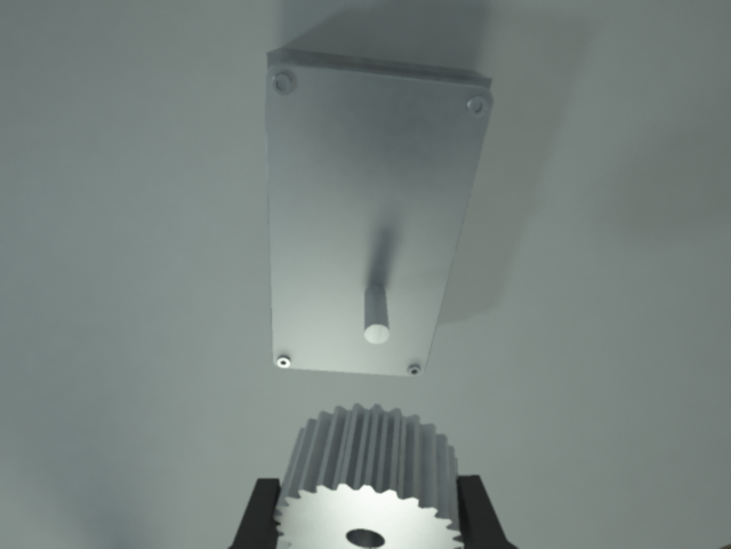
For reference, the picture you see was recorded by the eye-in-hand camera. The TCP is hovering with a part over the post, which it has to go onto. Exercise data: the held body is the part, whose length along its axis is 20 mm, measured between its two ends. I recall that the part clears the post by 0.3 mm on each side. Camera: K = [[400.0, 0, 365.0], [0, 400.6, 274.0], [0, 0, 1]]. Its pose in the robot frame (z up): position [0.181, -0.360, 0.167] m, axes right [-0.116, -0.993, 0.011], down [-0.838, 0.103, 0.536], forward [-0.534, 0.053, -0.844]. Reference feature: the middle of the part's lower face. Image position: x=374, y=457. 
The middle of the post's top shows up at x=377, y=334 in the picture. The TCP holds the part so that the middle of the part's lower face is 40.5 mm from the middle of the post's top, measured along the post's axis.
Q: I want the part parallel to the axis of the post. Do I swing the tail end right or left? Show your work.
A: Leading end at x=374, y=457
20 mm back along its center line: x=365, y=537
If it were straight, that would be at x=377, y=537
The difference has a component of 11.7 px left
At about 4.31 px/mm, that's 11.7 / 4.31 = 2.7 mm
Its tail end leans asin(2.7 / 20) = 8° that way, so its leading end points right
Answer: Right
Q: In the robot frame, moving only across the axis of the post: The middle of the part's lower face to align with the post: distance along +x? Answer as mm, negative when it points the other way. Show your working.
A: Move right ≈ 2.3 mm, along [-0.07, -1.00, 0.00]
Move farther from the camera ≈ -9.0 mm, along [-1.00, 0.07, 0.00]
x: 2.3 × -0.07 + -9.0 × -1.0 = 8.8 mm
Answer: +8.8
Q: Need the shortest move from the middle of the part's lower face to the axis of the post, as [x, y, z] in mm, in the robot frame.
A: [8.8, -3.0, 0.0]
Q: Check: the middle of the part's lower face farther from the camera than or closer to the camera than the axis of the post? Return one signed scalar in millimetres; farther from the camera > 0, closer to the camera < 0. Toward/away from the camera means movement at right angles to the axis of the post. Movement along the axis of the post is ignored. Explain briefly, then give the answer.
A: Leading end at x=374, y=457, post at x=377, y=334
Gap along the axis ≈ 40.5 mm
Pushed straight on, it lands at x=371, y=353
Its miss has a component of 19.1 px farther from the camera
Scale that way ≈ 2.13 px/mm
Offset = 19.1 / 2.13 = 9.0 mm
Answer: +9.0
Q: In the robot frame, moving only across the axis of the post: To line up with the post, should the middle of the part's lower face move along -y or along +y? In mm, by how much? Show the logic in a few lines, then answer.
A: Move right ≈ 2.3 mm, along [-0.07, -1.00, 0.00]
Move farther from the camera ≈ -9.0 mm, along [-1.00, 0.07, 0.00]
y: 2.3 × -1.0 + -9.0 × 0.07 = -2.9 mm
Answer: 2.9 mm -y
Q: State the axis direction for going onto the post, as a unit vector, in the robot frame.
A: [0.00, 0.00, -1.00]
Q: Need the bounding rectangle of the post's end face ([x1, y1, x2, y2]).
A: [364, 324, 389, 343]
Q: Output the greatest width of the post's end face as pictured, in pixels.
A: 25
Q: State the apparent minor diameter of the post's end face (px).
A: 19
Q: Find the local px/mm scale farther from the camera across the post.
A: 2.2
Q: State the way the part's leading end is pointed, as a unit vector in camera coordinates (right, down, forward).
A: [0.13, -0.54, 0.83]
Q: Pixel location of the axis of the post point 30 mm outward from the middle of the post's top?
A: x=380, y=404
